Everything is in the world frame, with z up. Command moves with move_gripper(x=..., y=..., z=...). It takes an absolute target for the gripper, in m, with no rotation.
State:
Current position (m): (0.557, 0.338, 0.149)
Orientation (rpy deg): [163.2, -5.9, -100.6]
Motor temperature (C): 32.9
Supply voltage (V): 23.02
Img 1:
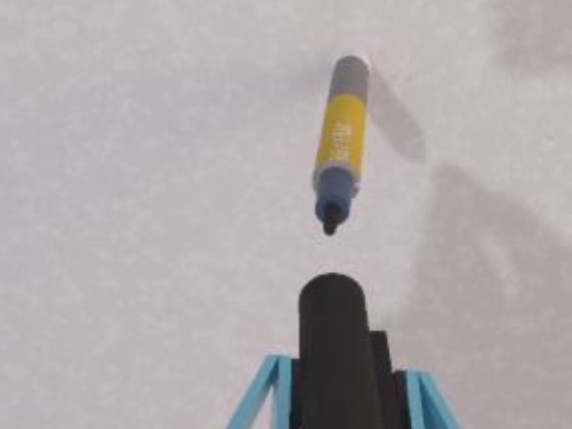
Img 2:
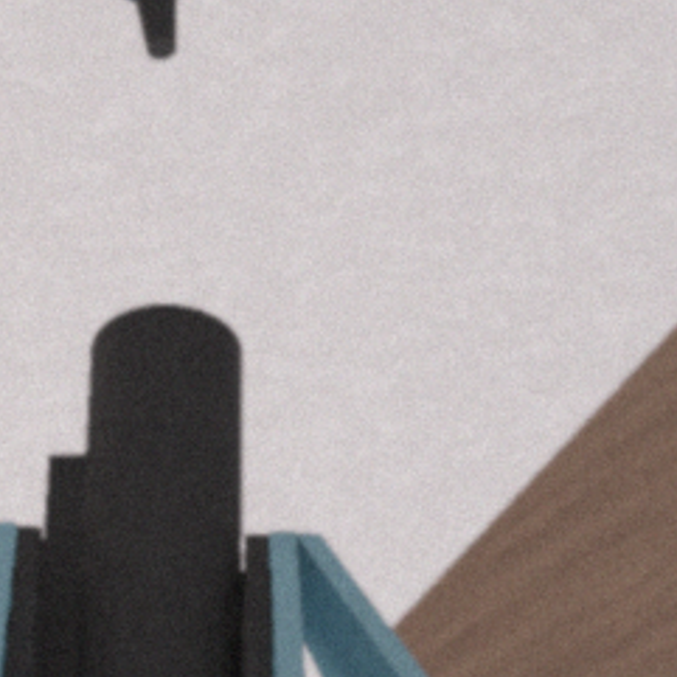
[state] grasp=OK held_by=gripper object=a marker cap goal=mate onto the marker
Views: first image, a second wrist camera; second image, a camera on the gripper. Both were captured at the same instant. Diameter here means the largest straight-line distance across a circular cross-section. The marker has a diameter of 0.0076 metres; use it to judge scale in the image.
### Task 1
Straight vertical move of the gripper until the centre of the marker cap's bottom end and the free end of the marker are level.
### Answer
move_gripper(x=0.557, y=0.338, z=0.122)
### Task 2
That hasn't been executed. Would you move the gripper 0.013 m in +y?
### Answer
move_gripper(x=0.557, y=0.351, z=0.149)
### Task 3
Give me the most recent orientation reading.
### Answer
[163.2, -5.9, -100.6]
